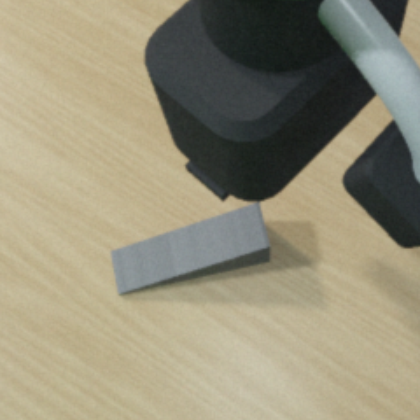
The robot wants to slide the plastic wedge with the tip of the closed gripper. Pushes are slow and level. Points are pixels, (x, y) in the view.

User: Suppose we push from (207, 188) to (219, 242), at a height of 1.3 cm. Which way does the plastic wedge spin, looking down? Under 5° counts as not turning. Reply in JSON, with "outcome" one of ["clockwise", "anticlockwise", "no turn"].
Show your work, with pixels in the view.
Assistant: In the view, it goes mostly down.
The center of mass is at (209, 247).
The push's line passes right of the center of mass.
Pushing down, right of the center of mass, turns it clockwise.
Answer: {"outcome": "clockwise"}
